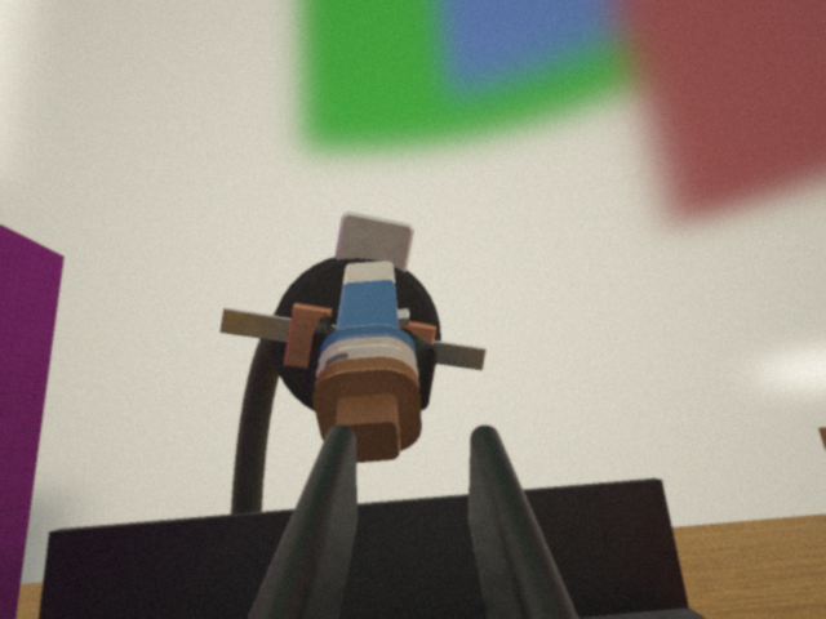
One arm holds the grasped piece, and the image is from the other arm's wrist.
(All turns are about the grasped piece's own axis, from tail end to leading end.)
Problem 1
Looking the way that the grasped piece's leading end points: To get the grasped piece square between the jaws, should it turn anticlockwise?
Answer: Yes

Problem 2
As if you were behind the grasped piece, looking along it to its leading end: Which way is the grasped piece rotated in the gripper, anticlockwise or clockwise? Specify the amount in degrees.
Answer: Clockwise, 16°
